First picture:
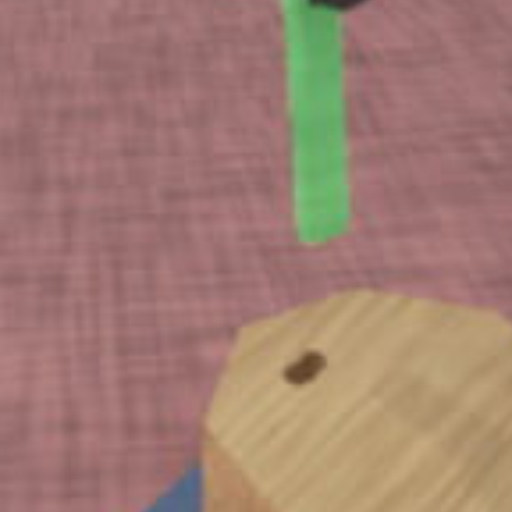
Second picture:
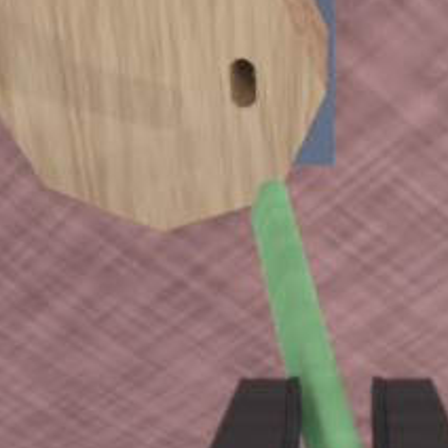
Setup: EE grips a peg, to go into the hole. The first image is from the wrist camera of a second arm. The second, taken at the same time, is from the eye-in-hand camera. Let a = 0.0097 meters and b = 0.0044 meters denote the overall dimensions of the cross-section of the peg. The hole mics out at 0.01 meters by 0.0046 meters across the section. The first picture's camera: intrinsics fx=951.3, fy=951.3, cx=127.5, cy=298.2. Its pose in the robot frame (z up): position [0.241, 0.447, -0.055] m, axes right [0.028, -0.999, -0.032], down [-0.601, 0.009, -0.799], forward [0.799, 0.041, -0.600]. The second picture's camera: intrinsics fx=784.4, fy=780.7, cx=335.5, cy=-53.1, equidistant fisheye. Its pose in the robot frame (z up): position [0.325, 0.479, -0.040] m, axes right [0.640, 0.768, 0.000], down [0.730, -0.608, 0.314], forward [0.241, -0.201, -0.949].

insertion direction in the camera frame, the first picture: [0.03, 0.80, 0.60]

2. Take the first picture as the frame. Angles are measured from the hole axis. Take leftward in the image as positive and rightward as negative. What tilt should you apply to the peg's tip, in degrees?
9°

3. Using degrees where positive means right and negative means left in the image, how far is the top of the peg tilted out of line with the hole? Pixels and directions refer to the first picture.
-9°
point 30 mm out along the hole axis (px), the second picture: (220, 182)

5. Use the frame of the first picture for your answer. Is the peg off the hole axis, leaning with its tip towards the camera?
yes

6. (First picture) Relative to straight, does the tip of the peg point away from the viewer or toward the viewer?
toward

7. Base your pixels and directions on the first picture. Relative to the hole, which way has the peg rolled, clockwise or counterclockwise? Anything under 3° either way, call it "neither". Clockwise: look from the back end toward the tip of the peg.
clockwise
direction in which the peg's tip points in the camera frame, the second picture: [-0.22, -0.40, 0.89]
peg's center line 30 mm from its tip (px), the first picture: (314, 56)

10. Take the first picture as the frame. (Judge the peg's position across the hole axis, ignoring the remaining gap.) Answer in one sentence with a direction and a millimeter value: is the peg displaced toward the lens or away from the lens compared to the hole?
It is displaced 12 mm away from the lens.

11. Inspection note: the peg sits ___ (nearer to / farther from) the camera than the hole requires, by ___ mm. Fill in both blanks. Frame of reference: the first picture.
Farther from, 12 mm
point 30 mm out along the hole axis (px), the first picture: (322, 216)
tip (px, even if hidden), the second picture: (267, 198)
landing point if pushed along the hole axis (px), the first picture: (314, 322)
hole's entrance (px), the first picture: (306, 366)
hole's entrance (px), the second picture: (242, 85)

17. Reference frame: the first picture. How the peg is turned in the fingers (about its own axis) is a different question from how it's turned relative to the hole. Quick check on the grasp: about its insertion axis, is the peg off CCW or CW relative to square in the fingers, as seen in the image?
CW

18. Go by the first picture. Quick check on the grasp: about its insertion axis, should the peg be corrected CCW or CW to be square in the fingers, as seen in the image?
CCW
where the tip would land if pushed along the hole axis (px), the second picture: (275, 138)
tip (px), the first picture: (324, 234)
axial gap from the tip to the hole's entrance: 0.019 m
